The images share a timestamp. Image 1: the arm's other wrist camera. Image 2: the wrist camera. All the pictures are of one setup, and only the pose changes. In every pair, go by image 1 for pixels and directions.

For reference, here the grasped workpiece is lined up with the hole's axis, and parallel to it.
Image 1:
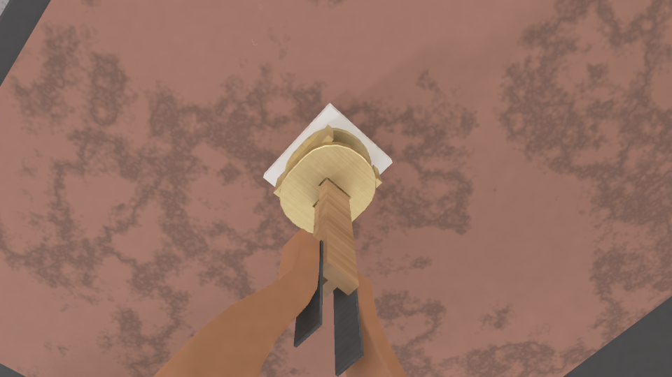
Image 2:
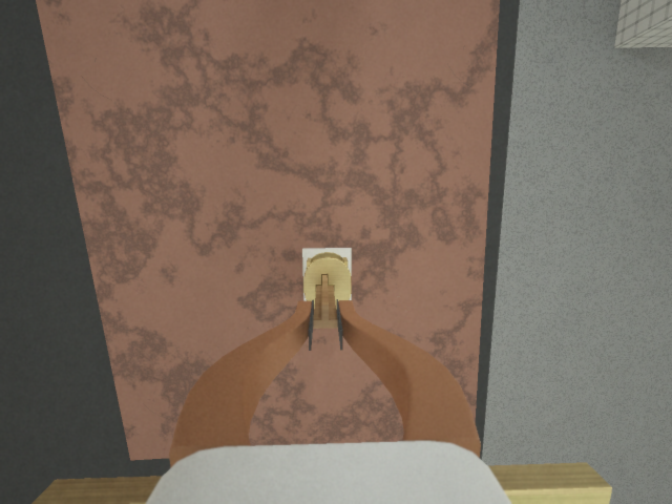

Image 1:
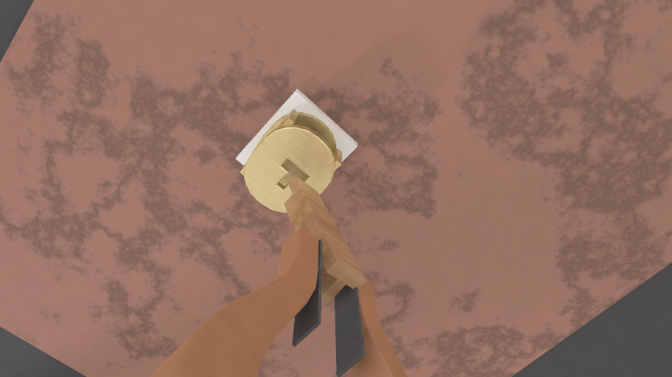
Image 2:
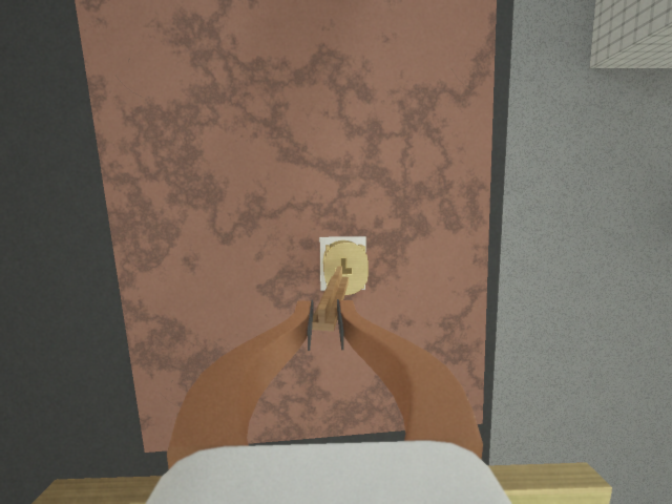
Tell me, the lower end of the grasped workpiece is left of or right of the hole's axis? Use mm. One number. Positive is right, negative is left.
5
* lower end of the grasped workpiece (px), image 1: (296,194)
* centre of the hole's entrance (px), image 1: (289,178)
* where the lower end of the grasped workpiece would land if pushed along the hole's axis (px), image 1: (301,180)

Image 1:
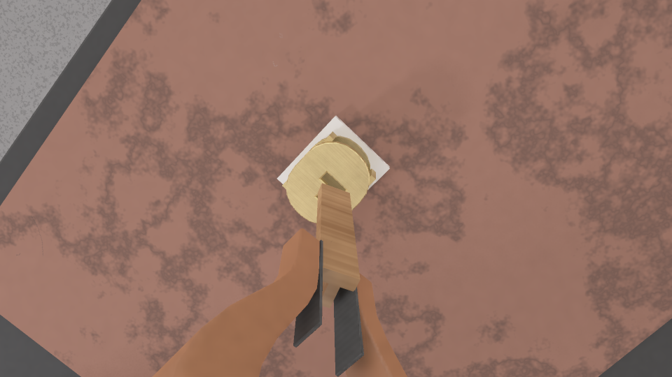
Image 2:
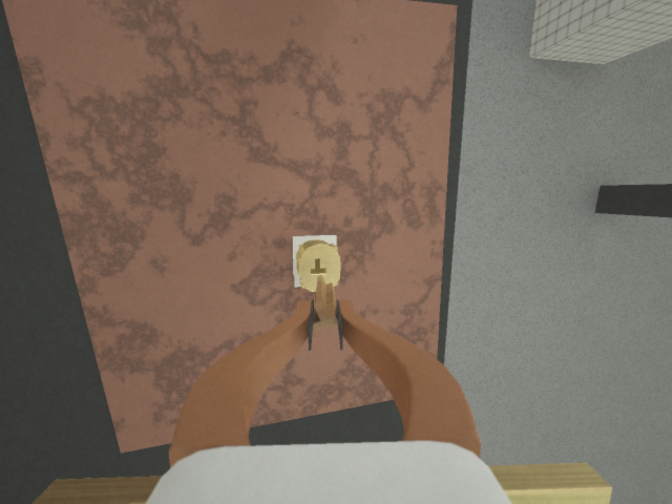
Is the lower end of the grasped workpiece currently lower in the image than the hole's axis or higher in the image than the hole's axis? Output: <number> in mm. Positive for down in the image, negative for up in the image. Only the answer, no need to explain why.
-3
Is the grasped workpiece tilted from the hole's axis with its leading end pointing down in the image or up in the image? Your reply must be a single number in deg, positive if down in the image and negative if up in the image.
-9.1
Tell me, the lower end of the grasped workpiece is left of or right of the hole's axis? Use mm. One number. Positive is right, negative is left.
4
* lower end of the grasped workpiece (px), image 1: (330,200)
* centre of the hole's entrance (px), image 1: (327,190)
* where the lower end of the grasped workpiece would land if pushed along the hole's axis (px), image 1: (336,185)

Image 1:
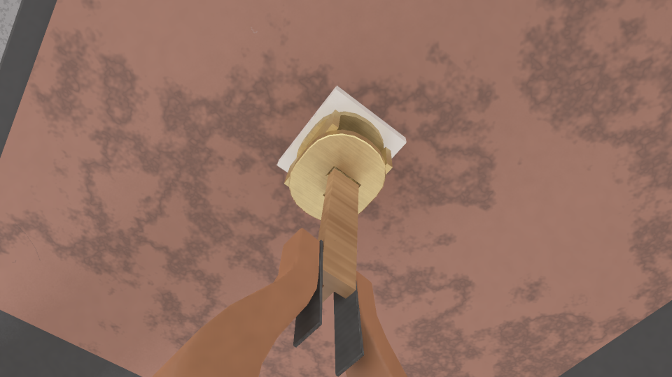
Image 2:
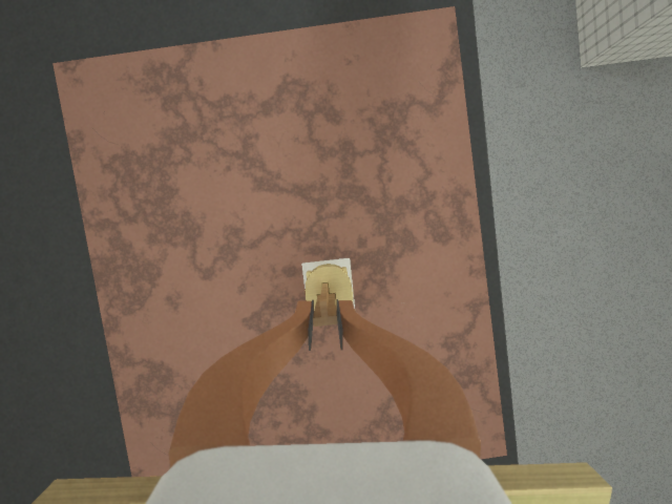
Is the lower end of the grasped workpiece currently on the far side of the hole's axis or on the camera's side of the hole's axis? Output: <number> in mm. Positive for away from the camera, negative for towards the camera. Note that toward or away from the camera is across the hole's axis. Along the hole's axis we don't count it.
0
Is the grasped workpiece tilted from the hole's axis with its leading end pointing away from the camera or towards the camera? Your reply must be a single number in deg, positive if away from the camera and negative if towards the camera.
-0.2
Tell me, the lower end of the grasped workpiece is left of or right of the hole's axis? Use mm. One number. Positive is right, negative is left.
0
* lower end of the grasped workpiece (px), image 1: (337,187)
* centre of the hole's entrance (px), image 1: (337,187)
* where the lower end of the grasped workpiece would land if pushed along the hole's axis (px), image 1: (337,187)

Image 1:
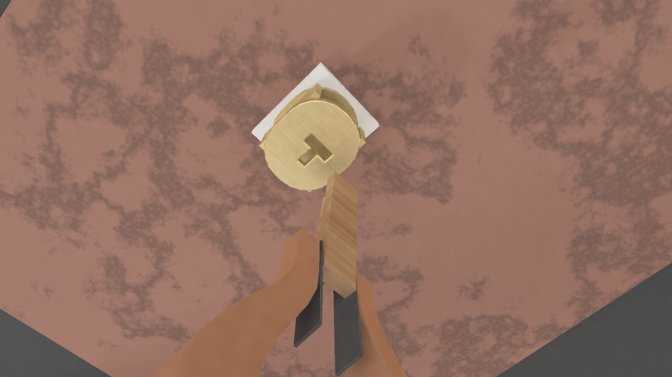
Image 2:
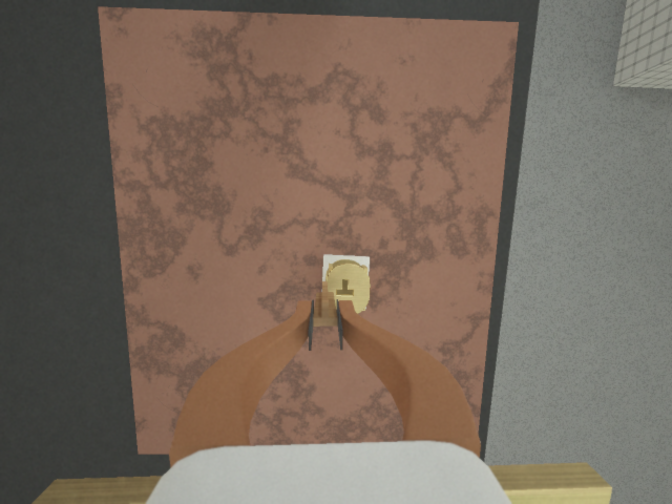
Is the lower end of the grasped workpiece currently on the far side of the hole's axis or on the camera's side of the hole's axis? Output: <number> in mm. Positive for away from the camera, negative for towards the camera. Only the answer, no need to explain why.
11
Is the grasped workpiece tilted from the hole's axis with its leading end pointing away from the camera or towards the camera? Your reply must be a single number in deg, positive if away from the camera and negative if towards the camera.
-2.5
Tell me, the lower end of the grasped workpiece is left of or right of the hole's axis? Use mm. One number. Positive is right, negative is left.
12
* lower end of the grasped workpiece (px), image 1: (336,190)
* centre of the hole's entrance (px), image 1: (311,154)
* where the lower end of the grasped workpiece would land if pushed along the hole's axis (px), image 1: (336,180)

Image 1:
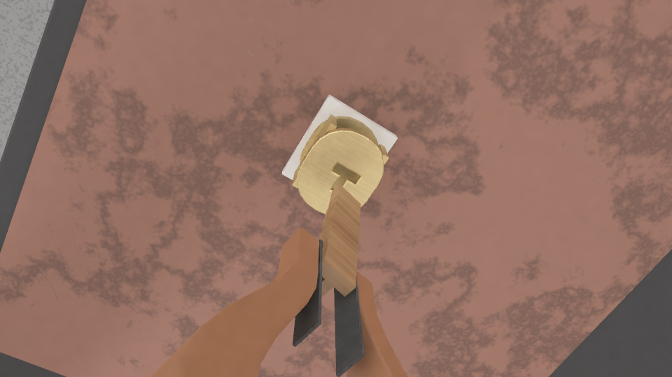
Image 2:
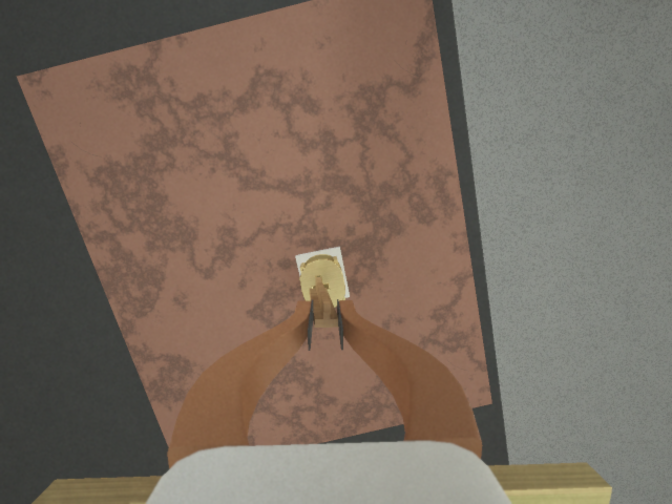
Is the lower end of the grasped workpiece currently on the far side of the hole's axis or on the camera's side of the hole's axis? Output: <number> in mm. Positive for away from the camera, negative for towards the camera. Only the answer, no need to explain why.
3
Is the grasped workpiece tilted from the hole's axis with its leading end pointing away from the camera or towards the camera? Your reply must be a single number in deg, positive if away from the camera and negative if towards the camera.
2.5
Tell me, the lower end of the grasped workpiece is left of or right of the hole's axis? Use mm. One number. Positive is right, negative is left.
-2
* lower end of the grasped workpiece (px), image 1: (339,203)
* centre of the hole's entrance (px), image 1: (341,181)
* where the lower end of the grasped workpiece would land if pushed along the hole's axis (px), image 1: (338,187)
